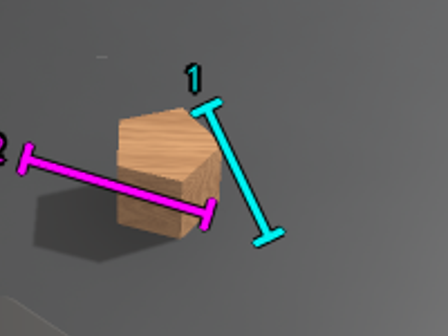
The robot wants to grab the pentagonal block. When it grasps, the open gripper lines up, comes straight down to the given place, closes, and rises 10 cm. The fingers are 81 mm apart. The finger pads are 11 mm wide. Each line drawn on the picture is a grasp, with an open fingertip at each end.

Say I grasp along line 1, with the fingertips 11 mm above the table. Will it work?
No.
